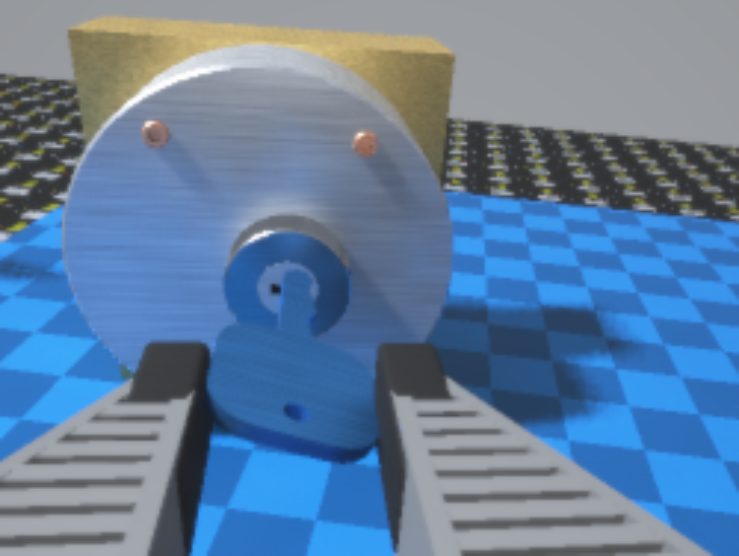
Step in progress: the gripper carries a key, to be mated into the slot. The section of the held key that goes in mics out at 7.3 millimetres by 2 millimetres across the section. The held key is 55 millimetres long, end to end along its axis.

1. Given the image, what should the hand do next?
Roll the key 19° counterclockwise, as seen from its rear end. Shift the key 2.6 mm left and 6.3 mm to the far side. Then guide it straight in.

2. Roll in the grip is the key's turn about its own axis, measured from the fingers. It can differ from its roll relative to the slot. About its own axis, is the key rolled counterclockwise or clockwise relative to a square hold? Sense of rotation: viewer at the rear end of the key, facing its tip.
Clockwise

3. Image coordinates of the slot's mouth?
(287, 289)

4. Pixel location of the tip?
(300, 274)

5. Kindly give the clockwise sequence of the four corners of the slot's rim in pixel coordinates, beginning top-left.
(270, 284), (305, 285), (305, 295), (270, 294)

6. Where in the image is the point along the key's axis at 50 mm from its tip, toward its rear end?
(293, 423)

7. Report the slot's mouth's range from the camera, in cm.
14.8 cm

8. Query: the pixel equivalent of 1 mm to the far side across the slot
4.0

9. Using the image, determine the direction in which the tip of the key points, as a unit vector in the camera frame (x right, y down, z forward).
[-0.09, -0.51, 0.85]

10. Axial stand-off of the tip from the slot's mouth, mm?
5.4 mm

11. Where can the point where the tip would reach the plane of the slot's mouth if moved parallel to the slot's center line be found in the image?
(300, 264)
